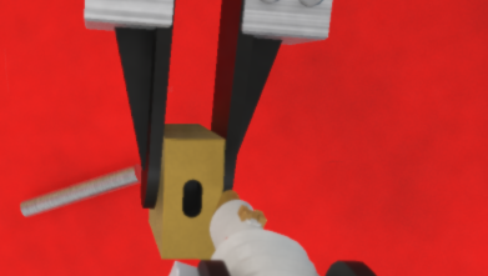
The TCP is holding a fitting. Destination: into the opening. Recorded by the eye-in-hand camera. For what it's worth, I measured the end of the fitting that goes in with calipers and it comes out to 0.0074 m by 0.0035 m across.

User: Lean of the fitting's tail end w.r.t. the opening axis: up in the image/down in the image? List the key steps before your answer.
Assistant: Tip at x=225, y=207
20 mm back along its center line: x=243, y=251
If it were straight, that would be at x=245, y=229
The difference has a component of 21.6 px down in the image
At about 5.95 px/mm, that's 21.6 / 5.95 = 3.6 mm
Its tail end leans asin(3.6 / 20) = 10° that way, so its tip points up in the image
So: down
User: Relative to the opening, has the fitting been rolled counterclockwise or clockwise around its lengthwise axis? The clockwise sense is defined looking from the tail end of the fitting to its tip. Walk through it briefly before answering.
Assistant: Across its tip, its midline runs from x=216, y=204 to x=234, y=210
Matched to the opening, that would run from x=216, y=207 to x=234, y=207
So it's rolled about 18° clockwise
So: clockwise
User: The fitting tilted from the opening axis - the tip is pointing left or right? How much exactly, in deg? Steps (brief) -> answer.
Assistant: Tip at x=225, y=207
20 mm back along its center line: x=243, y=251
If it were straight, that would be at x=245, y=229
The difference has a component of 0.5 px left
At about 6.06 px/mm, that's 0.5 / 6.06 = 0.1 mm
Its tail end leans asin(0.1 / 20) = 0° that way
So: 0 degrees
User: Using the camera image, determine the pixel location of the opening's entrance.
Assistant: x=192, y=198
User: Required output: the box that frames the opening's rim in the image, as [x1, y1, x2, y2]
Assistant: [182, 179, 202, 217]
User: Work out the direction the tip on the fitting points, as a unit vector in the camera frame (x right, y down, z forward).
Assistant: [-0.04, -0.41, 0.91]
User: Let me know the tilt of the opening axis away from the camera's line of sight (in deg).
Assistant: 12 degrees
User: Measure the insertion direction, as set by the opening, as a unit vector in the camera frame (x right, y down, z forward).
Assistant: [-0.05, -0.23, 0.97]
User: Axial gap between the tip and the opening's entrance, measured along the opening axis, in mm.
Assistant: Can't tell exactly from nearly end-on: probably 6 to 23 mm. A side view would settle it.
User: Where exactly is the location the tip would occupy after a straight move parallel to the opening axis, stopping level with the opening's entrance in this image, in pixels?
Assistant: x=216, y=197
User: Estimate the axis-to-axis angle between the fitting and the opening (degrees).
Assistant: 10 degrees
